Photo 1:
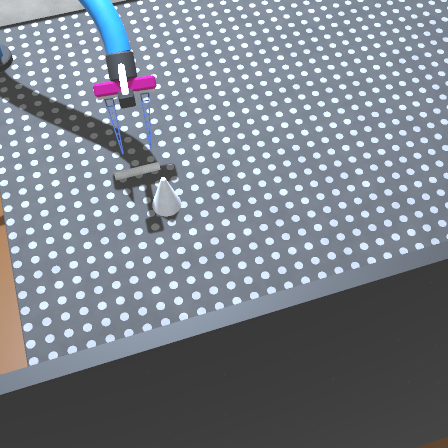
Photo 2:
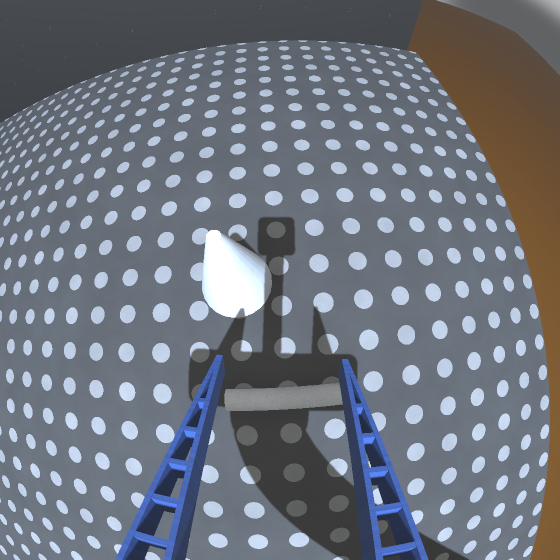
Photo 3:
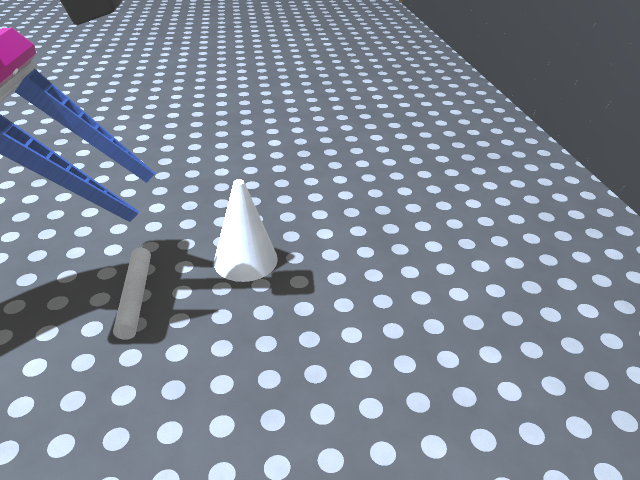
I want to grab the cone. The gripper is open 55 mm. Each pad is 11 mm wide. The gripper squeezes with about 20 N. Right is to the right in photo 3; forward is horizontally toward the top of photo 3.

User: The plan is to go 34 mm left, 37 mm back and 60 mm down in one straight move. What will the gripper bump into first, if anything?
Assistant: Nothing
